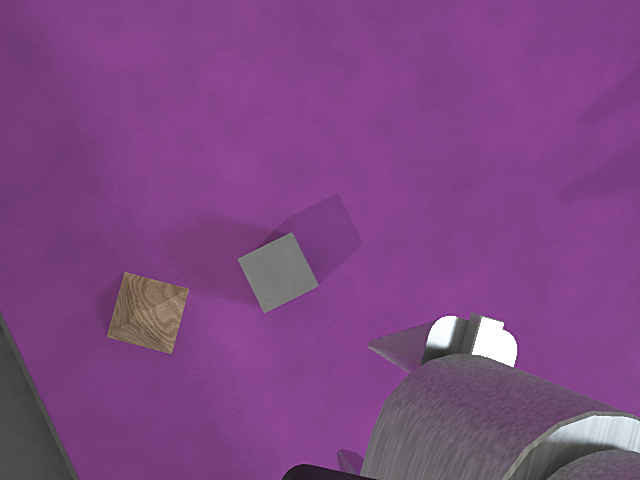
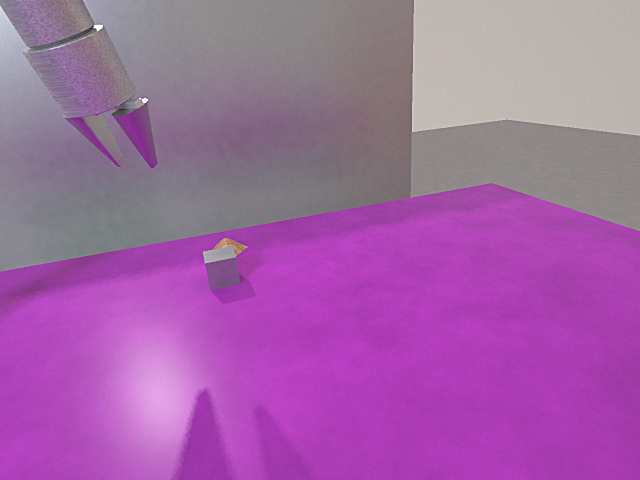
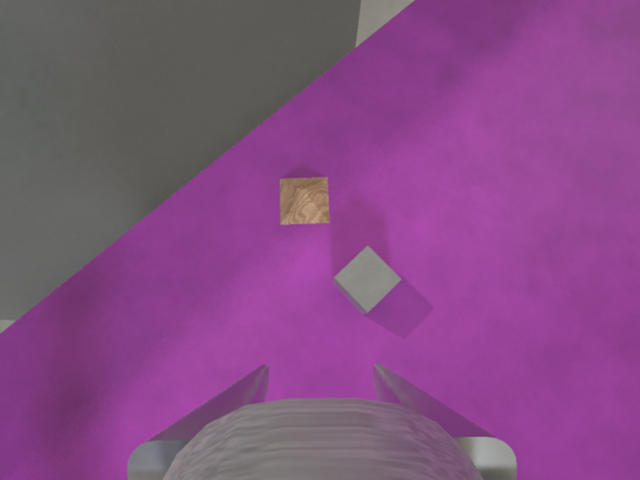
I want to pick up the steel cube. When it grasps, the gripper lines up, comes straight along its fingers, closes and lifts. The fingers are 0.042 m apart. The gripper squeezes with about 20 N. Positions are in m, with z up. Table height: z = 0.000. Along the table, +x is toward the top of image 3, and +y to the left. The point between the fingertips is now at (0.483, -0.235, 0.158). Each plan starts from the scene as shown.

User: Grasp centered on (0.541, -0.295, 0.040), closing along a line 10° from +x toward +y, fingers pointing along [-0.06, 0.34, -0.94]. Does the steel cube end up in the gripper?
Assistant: No.

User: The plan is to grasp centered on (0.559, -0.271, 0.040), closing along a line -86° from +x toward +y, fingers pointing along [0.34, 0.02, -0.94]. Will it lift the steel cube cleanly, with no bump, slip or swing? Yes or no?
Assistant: No

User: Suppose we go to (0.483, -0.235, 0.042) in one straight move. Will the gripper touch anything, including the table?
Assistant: No
